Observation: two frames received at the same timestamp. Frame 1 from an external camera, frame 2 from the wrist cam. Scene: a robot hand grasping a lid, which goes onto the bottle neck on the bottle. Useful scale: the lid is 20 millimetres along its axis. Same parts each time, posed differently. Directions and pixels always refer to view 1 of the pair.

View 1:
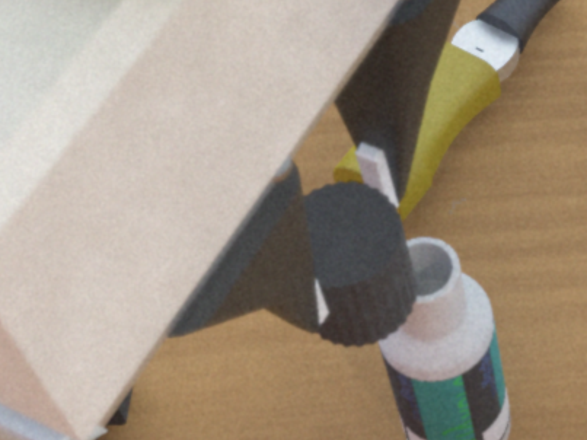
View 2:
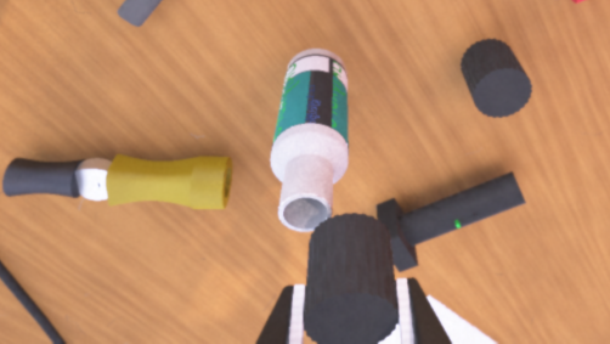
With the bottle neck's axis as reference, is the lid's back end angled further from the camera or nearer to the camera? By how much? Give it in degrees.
0°
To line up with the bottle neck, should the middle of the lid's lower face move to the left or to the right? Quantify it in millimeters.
11.5 mm right
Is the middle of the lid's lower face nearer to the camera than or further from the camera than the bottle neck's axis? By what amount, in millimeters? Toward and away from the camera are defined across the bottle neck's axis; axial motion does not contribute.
4.0 mm nearer
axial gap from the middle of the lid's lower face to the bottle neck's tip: 4.3 mm

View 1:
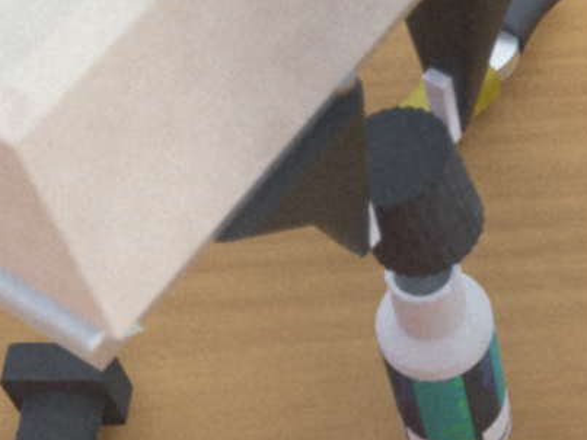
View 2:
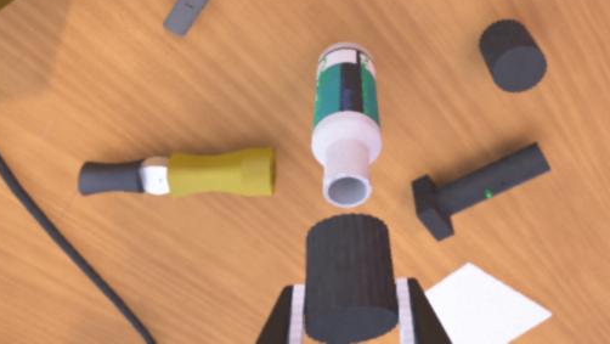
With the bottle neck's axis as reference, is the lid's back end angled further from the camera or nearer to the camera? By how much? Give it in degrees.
6° further
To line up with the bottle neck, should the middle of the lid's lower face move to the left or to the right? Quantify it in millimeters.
2.4 mm left
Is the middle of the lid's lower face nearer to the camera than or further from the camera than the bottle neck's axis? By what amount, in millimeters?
2.5 mm nearer
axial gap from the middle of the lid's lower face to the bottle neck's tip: 17.2 mm
